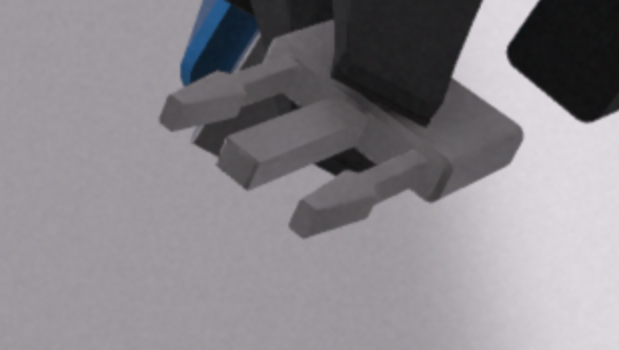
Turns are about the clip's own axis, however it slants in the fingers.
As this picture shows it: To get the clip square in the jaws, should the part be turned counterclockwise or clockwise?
Clockwise
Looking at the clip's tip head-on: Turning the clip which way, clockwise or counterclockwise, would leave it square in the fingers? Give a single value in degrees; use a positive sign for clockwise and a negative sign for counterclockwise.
7
